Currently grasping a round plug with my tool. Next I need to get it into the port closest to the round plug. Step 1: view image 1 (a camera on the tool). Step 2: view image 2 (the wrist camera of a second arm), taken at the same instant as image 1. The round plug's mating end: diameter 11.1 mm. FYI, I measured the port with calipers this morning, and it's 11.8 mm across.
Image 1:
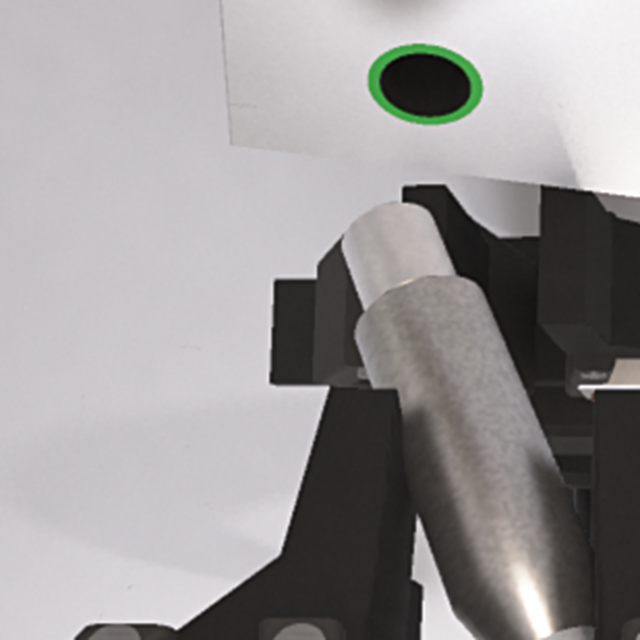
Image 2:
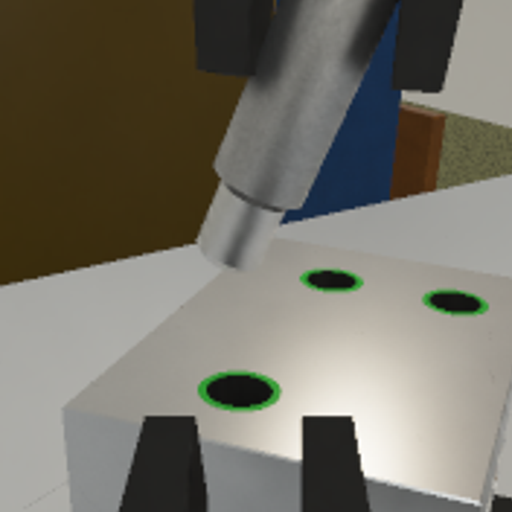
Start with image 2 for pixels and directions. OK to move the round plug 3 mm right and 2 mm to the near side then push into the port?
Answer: No. Tilt the round plug's tail end 21 deg left and 3 deg to the far side, pivoting on its tip. Then make that move, and guide it straight in.

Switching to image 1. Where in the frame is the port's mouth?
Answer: [425, 86]

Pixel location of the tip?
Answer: [384, 225]

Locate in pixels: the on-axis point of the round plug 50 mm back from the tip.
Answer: [534, 608]

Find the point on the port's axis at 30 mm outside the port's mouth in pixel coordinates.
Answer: [411, 283]

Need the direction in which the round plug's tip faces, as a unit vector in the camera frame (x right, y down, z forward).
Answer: [-0.36, -0.82, 0.45]

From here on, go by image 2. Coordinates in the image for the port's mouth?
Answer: [239, 390]

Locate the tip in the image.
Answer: [225, 260]

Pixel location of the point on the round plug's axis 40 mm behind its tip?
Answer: [331, 19]

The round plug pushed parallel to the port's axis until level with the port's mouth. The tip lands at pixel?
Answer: [222, 383]

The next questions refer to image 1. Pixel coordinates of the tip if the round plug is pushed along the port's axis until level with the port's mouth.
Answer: [397, 76]
